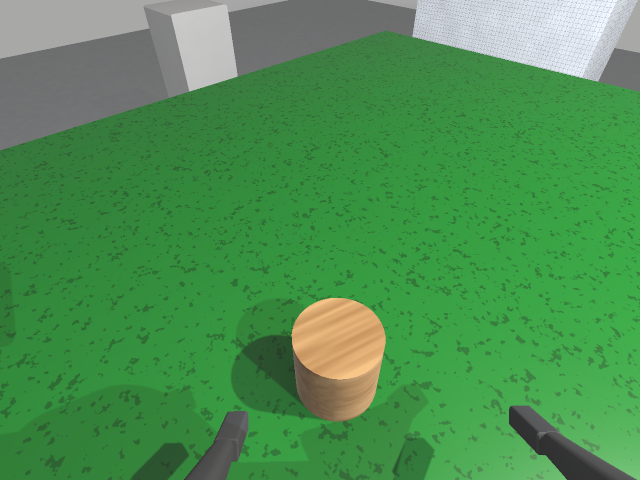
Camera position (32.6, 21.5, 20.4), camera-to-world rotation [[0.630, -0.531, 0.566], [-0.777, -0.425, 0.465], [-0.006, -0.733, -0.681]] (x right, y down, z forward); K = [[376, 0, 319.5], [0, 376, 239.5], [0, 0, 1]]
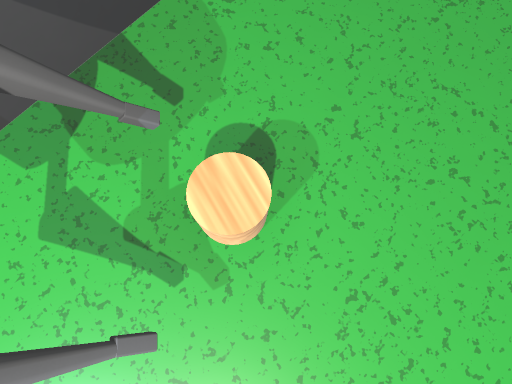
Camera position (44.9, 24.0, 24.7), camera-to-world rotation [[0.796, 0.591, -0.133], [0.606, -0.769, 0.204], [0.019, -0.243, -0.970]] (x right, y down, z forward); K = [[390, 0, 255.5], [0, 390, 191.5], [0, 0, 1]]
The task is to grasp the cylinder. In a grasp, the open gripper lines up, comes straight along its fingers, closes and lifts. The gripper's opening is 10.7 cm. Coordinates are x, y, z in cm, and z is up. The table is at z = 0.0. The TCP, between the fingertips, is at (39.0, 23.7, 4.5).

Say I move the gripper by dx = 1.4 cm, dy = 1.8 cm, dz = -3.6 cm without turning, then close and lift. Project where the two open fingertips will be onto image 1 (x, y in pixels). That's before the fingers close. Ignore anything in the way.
(253, 403) and (459, 399)

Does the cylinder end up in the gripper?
No
